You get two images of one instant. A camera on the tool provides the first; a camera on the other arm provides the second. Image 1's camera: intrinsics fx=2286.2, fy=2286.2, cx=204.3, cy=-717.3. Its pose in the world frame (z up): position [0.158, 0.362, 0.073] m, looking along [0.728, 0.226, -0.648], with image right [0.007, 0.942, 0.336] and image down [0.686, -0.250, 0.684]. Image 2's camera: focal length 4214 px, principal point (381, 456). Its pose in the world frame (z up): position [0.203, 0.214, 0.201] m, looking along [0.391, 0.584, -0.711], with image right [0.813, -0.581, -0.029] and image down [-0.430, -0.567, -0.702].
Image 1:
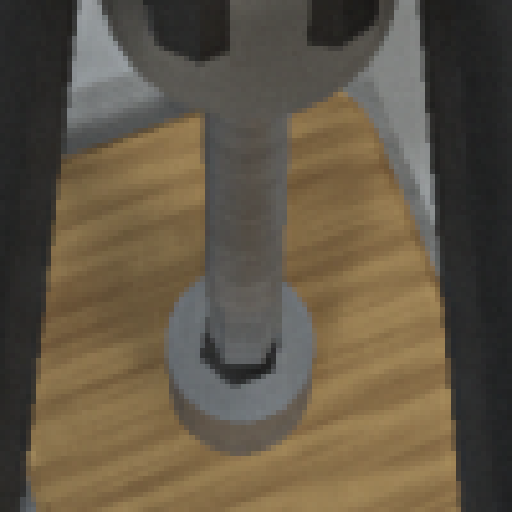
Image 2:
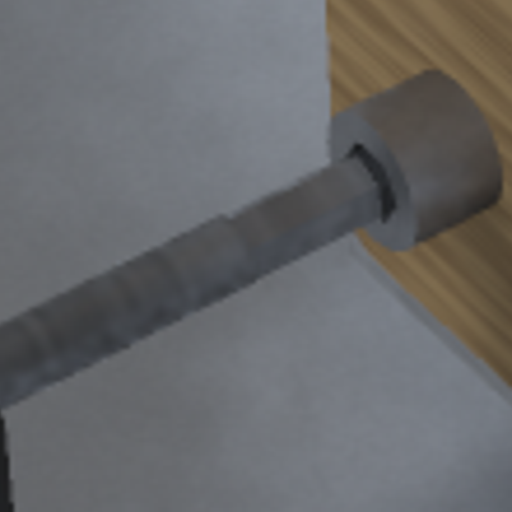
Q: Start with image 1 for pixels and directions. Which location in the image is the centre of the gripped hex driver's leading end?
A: (243, 332)
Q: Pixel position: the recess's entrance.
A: (240, 342)
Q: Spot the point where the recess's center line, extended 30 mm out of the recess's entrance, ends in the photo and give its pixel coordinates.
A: (242, 154)
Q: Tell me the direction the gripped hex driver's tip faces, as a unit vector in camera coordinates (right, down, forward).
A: [0.01, 0.69, 0.73]
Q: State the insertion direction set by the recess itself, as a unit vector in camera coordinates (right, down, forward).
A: [0.01, 0.69, 0.73]
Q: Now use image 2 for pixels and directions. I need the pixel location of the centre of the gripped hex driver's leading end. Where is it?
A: (365, 185)
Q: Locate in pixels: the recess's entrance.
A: (371, 182)
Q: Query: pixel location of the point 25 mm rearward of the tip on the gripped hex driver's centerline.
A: (32, 351)
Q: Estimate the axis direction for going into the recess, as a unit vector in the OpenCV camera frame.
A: [0.81, -0.43, 0.39]
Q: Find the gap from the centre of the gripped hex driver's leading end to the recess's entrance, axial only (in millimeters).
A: 0.2 mm
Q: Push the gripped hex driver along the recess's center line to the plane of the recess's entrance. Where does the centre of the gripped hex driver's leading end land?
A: (367, 184)
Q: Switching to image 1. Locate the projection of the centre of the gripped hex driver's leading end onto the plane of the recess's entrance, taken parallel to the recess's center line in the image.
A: (243, 332)
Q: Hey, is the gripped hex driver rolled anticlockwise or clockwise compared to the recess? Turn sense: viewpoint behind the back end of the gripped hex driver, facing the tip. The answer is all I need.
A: Clockwise
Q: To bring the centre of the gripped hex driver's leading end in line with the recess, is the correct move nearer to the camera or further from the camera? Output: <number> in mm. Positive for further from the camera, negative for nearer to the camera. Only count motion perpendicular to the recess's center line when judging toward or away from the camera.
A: -0.6
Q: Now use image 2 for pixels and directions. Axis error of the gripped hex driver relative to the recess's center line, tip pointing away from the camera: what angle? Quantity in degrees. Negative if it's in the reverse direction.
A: 0
